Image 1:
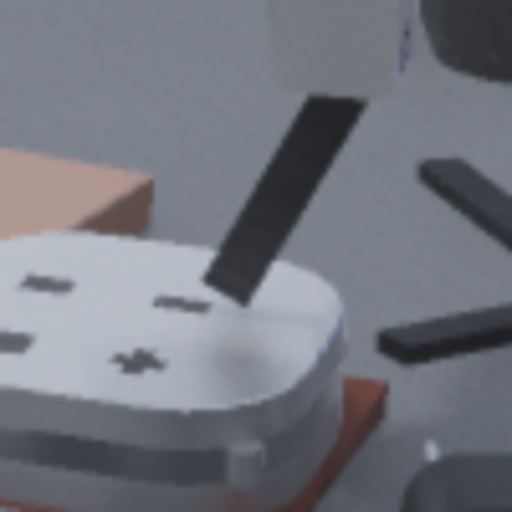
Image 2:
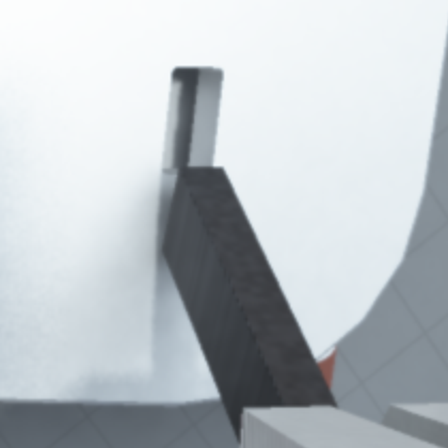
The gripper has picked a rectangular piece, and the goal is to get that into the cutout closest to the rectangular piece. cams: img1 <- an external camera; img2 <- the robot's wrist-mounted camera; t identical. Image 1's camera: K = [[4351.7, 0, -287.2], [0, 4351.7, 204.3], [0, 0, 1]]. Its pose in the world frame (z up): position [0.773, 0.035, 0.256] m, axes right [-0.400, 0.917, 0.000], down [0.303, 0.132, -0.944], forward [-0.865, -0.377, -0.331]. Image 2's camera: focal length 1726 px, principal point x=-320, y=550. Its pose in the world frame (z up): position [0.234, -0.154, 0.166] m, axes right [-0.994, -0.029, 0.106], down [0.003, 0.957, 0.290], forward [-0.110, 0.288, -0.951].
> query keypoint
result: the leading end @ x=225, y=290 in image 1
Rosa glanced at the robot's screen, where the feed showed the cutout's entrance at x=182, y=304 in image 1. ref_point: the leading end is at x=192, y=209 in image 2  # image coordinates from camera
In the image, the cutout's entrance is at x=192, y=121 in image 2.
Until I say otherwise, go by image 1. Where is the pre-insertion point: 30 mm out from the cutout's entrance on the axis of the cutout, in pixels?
x=183, y=123
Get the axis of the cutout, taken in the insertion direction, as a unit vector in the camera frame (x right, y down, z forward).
[0.04, 0.91, 0.41]
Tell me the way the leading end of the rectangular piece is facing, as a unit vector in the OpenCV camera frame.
[-0.38, 0.77, 0.52]
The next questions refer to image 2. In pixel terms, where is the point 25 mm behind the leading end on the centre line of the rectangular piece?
x=274, y=397
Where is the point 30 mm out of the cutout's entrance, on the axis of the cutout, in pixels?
x=324, y=143
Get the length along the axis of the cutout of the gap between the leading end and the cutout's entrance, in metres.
0.0036 m
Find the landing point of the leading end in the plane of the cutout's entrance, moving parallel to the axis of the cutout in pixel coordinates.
x=179, y=205
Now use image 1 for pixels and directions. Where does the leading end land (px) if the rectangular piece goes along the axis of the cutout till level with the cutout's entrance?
x=225, y=311
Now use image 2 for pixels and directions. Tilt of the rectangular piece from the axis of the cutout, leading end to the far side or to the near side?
Near side
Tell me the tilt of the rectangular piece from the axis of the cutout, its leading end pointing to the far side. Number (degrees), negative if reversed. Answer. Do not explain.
-7.3
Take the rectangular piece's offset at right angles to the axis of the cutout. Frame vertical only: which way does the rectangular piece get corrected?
Toward the top
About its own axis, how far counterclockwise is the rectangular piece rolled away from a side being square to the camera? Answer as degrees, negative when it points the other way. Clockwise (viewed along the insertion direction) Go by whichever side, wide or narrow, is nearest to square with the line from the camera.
-29.1
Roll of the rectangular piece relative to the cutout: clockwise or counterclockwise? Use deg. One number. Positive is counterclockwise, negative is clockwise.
3.1
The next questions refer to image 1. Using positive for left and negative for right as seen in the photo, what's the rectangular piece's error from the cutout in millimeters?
-6.6 mm
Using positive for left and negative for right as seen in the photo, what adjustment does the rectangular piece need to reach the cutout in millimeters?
+6.6 mm
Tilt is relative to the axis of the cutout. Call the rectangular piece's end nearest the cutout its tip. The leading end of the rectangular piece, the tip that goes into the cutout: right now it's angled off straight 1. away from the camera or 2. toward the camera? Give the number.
1
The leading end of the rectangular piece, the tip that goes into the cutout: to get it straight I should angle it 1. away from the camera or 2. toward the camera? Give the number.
2
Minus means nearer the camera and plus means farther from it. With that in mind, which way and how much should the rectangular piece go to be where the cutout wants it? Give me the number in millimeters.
+2.3 mm
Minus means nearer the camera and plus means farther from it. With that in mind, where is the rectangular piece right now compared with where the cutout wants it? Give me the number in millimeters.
-2.3 mm
